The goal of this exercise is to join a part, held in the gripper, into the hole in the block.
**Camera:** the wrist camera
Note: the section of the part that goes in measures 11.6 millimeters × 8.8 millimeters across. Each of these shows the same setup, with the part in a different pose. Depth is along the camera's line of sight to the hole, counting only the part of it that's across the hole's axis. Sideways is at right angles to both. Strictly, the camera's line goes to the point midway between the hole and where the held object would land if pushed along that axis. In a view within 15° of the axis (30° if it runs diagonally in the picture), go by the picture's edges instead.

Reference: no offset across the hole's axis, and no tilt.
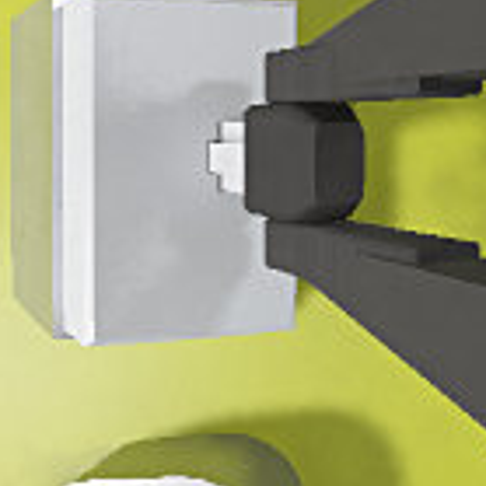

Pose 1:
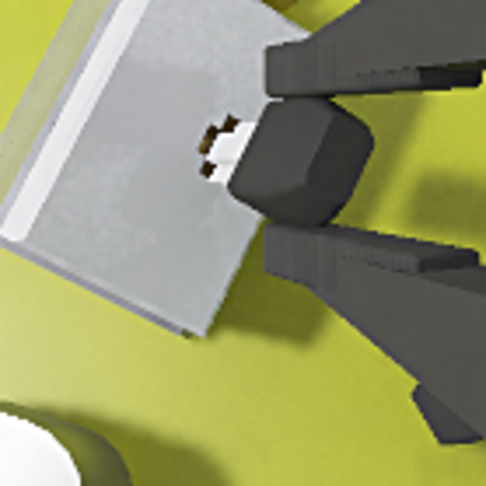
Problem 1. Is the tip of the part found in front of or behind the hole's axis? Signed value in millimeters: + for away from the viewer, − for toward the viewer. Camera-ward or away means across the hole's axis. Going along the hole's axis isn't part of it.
-1.1

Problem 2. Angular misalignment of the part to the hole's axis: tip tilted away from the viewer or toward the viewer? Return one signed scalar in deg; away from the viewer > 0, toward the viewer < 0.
0

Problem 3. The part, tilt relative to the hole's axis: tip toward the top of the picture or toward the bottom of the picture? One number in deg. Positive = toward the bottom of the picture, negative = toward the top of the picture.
2

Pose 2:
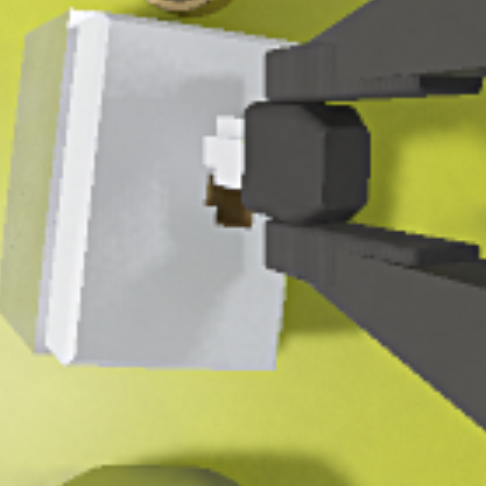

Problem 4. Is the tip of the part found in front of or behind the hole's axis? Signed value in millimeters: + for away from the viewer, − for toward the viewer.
-2.0

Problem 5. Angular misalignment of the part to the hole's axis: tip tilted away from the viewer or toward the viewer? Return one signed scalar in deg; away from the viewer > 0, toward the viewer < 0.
-4

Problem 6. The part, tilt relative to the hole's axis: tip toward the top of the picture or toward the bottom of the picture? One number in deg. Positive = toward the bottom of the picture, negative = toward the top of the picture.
-3

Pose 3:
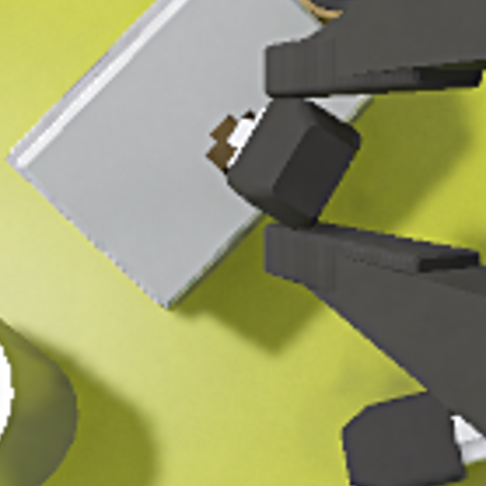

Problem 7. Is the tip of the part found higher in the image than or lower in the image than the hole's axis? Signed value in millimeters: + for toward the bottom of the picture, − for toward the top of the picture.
-0.8

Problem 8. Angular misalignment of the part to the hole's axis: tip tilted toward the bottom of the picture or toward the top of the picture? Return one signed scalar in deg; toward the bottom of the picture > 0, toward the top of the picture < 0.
-2

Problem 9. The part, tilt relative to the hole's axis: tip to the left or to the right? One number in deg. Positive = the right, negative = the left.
1

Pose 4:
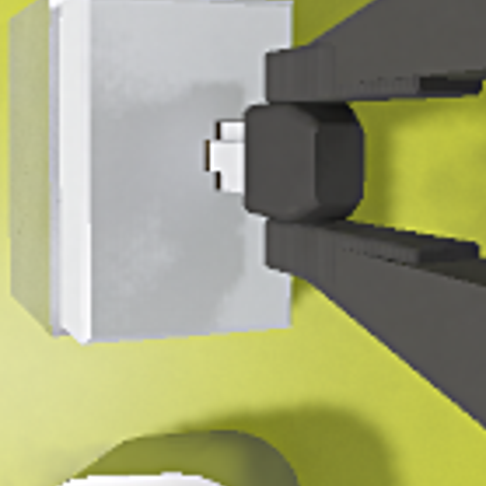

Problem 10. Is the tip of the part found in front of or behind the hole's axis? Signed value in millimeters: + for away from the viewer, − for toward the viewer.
0.1

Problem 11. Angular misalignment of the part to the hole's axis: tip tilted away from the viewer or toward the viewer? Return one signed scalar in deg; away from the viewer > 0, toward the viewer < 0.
0

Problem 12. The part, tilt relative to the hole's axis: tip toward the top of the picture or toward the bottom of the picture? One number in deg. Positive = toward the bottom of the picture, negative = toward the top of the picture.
0

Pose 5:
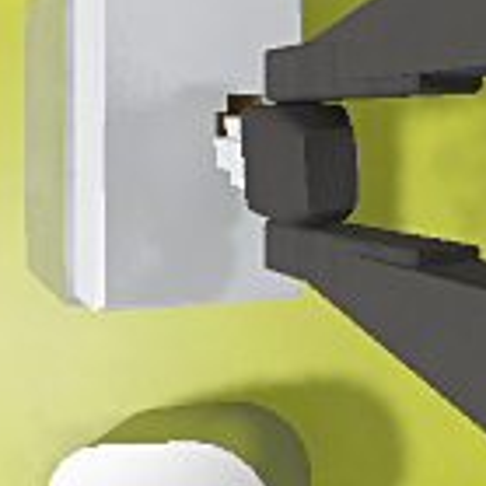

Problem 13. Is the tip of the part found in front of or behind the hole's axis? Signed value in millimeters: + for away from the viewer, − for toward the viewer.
-1.6

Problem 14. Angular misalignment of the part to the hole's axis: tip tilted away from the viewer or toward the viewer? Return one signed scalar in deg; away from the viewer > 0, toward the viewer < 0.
3

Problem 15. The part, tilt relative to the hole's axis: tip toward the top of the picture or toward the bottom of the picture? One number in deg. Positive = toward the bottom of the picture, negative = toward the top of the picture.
-3

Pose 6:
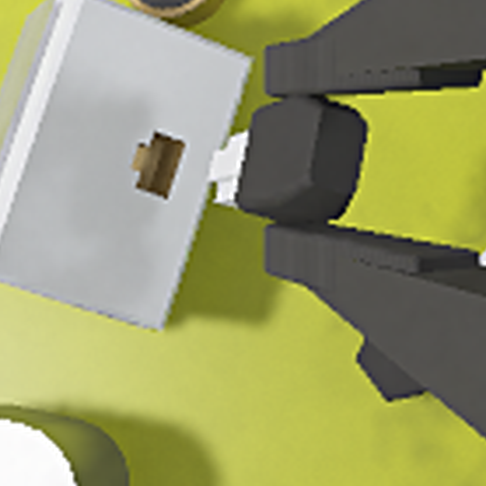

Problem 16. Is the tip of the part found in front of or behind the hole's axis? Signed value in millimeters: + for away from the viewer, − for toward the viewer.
5.3

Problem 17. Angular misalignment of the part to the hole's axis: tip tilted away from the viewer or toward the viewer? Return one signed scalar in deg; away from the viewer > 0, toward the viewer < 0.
-1

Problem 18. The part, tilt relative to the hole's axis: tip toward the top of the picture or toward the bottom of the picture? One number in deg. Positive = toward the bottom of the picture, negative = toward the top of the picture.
7

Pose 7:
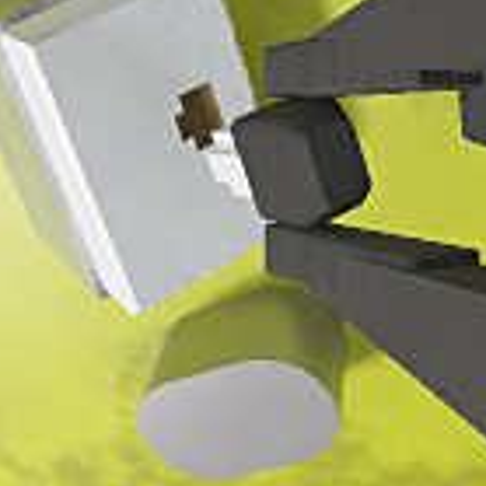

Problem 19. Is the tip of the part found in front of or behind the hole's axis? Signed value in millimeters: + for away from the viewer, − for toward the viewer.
-1.1

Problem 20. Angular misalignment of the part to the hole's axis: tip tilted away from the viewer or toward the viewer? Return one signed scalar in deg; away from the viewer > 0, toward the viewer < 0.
11

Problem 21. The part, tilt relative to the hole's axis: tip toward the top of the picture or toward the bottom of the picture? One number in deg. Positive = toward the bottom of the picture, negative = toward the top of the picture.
9
